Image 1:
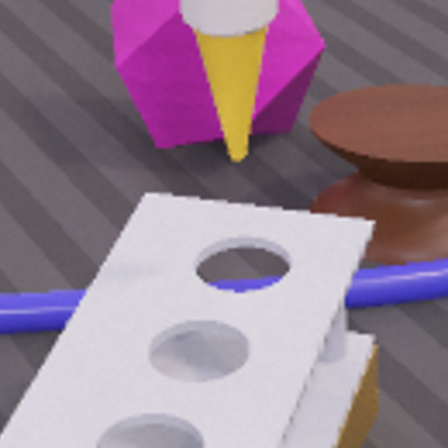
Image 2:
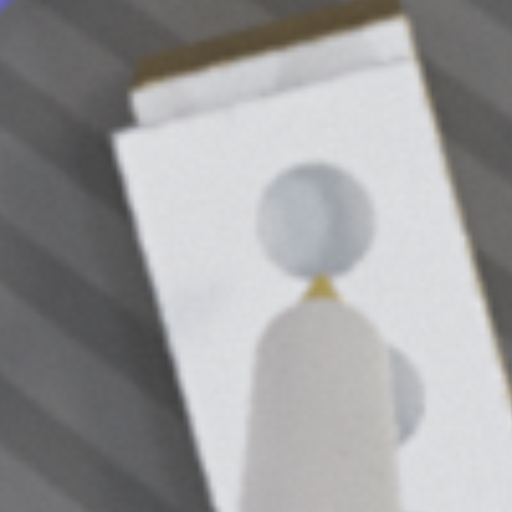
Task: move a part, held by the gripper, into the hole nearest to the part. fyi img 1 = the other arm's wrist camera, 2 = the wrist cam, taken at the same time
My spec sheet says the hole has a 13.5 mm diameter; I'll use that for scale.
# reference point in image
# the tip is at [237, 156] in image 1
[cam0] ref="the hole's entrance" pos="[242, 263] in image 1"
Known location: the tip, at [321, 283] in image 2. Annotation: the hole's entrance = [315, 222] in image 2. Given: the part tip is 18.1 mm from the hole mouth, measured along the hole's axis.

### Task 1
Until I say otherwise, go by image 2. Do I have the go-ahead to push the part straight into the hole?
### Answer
Yes. It's lined up and straight, so slide it straight in.
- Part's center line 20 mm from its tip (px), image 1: [230, 22]
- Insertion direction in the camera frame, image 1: [0.06, 0.82, 0.57]
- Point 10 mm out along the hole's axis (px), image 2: [315, 250]
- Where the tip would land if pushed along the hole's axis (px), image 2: [320, 228]
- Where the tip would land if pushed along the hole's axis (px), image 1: [243, 267]
